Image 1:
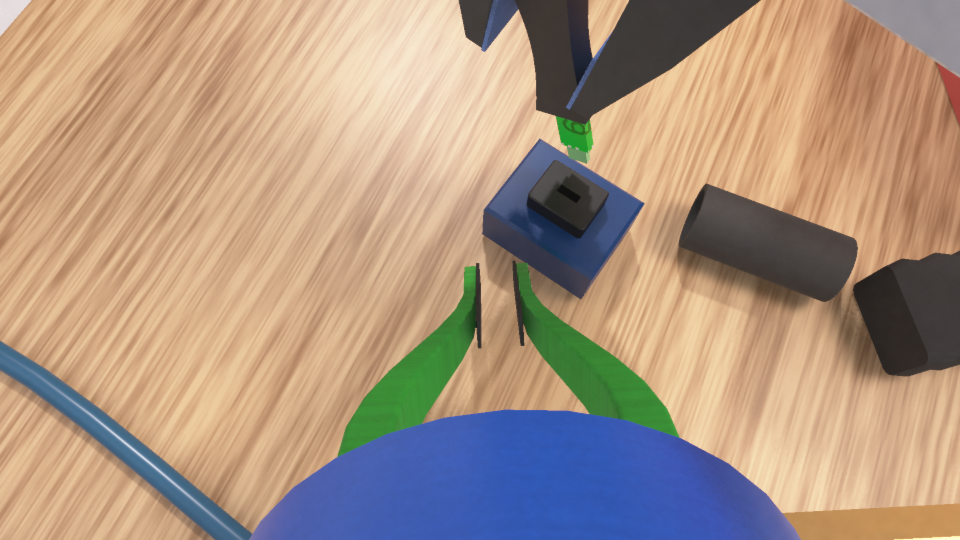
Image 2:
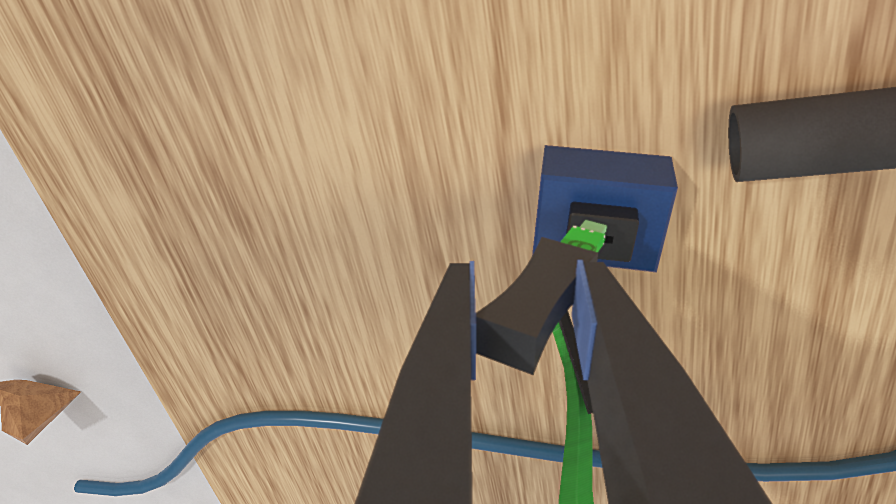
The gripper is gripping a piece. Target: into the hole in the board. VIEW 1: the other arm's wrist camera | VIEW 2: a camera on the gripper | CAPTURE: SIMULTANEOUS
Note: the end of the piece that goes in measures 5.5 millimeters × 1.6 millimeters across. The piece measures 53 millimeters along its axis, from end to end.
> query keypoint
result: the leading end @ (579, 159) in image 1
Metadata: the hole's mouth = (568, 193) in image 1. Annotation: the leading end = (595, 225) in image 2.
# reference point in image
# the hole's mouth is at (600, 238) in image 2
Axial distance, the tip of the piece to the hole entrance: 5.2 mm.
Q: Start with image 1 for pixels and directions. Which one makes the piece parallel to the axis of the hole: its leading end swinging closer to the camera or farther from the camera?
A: Farther

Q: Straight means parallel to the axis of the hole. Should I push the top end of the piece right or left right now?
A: Right

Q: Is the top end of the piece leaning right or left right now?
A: Left

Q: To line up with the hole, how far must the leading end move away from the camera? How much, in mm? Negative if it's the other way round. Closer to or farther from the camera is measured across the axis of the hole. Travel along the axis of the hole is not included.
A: -7.8

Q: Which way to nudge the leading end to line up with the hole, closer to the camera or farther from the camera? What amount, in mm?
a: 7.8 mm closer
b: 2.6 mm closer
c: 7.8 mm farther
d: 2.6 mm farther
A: a
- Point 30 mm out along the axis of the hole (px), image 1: (588, 132)
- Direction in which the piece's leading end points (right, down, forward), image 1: [0.23, 0.55, 0.80]
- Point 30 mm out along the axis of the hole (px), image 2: (602, 313)
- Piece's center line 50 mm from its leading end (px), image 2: (508, 337)
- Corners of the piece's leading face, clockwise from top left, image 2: (585, 219), (607, 225), (606, 230), (584, 225)
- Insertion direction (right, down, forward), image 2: [0.18, -0.58, 0.80]
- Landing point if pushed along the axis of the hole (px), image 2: (595, 214)
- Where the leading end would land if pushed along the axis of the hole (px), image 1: (576, 168)

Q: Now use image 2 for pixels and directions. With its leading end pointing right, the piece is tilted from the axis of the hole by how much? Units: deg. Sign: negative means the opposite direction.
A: 19
